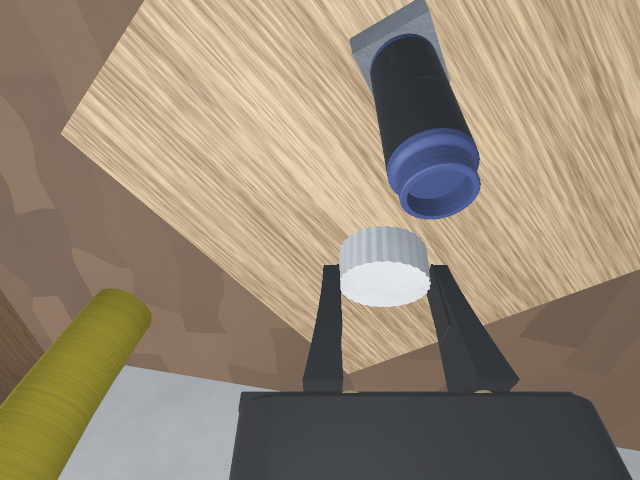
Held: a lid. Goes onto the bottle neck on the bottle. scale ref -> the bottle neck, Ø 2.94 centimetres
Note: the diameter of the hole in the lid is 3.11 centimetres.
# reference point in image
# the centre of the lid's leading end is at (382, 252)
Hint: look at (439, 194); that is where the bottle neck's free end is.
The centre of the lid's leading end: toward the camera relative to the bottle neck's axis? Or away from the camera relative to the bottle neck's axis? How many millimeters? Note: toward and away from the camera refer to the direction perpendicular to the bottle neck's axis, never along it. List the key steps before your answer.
Leading end at (382, 252), bottle neck at (439, 194)
Gap along the axis ≈ 9.0 mm
Pushed straight on, it lands at (380, 235)
Its miss has a component of 27.9 px away from the camera
Scale that way ≈ 1.6 px/mm
Offset = 27.9 / 1.6 = 17.4 mm
So: Away, 17.4 mm

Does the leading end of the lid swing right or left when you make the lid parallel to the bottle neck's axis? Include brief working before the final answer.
Leading end at (382, 252)
10 mm back along its center line: (383, 273)
If it were straight, that would be at (385, 273)
The difference has a component of 1.9 px left
At about 2.54 px/mm, that's 1.9 / 2.54 = 0.7 mm
Its tail end leans asin(0.7 / 10) = 4° that way, so its leading end points right
So: Left
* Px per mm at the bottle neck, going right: 2.8
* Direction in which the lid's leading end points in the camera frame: [0.08, -0.80, 0.60]
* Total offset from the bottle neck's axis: 31.1 mm
